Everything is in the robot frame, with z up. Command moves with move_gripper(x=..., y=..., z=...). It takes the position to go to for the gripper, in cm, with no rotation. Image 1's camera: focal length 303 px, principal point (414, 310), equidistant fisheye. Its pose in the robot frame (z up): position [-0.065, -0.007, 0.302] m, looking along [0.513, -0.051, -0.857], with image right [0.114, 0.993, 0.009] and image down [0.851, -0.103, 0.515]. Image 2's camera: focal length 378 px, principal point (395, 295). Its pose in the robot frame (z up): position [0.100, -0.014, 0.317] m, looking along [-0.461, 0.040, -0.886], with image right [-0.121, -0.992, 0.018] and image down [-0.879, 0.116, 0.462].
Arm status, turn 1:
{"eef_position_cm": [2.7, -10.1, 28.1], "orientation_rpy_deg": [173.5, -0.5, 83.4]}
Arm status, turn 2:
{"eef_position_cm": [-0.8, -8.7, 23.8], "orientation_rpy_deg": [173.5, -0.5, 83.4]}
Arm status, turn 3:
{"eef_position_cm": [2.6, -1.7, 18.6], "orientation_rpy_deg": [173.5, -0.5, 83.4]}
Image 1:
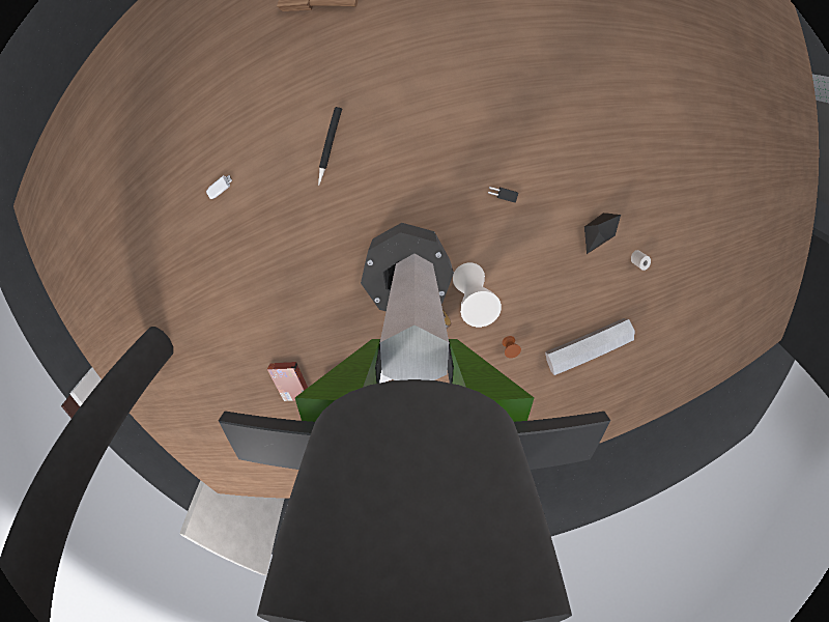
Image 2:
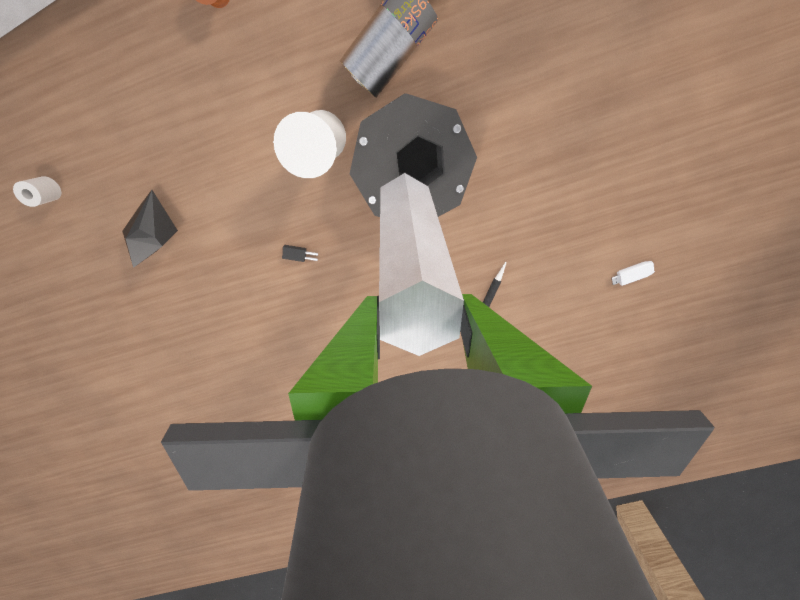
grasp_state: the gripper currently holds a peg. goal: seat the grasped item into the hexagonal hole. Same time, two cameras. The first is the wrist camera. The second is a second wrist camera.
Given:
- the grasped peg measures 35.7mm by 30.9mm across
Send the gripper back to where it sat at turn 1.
move_gripper(x=2.7, y=-10.1, z=28.1)

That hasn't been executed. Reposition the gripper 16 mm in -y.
move_gripper(x=2.6, y=-3.3, z=18.6)

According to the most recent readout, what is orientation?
[173.5, -0.5, 83.4]
